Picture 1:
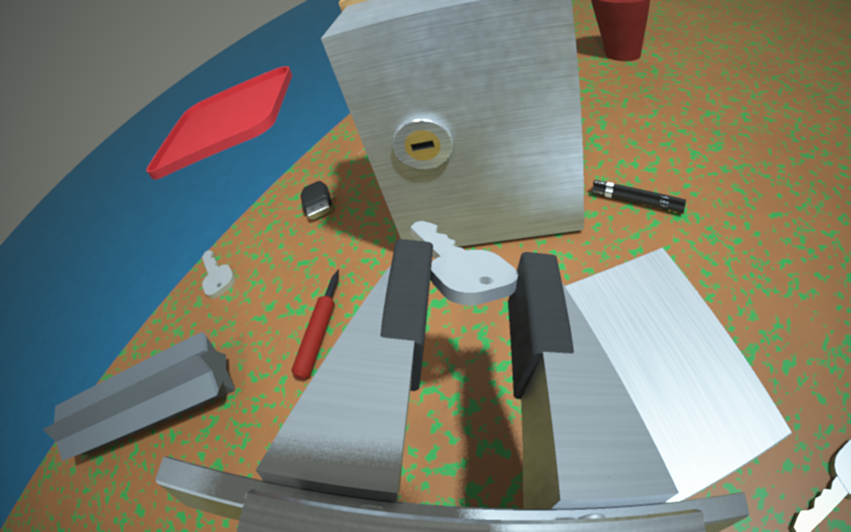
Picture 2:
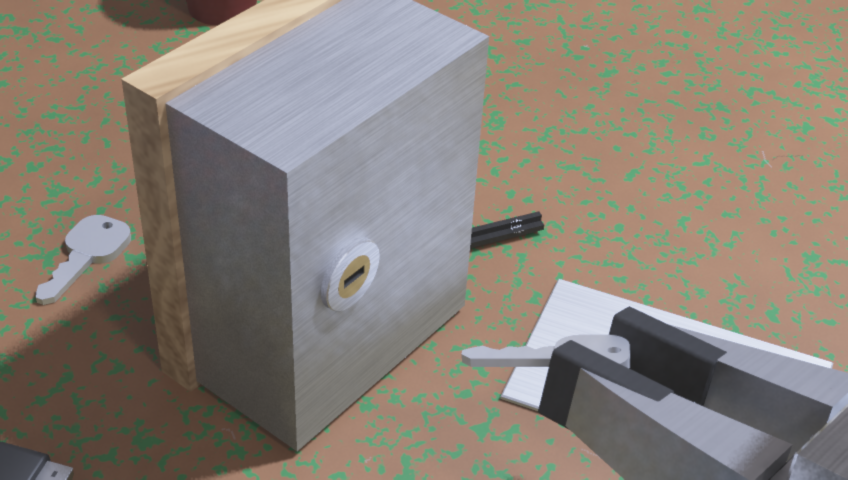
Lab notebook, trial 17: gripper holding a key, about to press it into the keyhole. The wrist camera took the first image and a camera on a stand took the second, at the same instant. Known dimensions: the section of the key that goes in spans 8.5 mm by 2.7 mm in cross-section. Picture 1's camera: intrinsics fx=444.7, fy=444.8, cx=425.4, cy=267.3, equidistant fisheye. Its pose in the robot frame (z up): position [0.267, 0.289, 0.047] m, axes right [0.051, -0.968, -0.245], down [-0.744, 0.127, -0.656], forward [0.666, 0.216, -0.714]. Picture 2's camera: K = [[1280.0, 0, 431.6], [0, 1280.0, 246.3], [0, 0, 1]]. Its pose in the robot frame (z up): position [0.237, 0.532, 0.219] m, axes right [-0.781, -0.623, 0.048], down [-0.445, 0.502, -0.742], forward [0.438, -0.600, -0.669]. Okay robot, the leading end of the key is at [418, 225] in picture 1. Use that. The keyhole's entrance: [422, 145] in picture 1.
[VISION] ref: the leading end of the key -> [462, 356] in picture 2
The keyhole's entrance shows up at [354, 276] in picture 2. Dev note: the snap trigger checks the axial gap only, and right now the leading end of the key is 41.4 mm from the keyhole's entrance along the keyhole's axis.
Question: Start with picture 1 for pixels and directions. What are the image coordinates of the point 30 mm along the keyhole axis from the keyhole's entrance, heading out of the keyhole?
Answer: [417, 192]
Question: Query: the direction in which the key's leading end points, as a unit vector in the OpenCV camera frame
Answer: [-0.41, -0.44, 0.80]
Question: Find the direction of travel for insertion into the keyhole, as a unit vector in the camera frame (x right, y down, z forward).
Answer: [0.05, -0.74, 0.67]
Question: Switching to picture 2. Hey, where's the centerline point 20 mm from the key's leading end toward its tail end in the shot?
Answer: [531, 356]
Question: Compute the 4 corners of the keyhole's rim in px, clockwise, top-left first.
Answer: [344, 280], [364, 264], [364, 272], [343, 289]
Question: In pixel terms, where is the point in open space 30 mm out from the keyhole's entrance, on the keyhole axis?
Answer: [432, 324]
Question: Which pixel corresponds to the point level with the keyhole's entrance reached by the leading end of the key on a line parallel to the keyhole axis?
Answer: [353, 289]
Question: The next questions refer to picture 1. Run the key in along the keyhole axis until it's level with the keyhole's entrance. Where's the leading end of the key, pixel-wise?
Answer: [425, 156]
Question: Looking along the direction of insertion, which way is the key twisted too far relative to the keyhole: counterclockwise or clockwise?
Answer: clockwise
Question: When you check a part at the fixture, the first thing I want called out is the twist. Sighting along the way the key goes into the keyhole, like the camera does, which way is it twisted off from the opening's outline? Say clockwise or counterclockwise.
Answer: clockwise
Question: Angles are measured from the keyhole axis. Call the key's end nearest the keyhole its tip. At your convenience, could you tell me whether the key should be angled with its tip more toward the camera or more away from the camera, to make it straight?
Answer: Toward
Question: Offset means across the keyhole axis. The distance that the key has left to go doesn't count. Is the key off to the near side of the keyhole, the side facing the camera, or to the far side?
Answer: far
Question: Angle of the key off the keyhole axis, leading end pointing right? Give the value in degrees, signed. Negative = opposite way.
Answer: -25
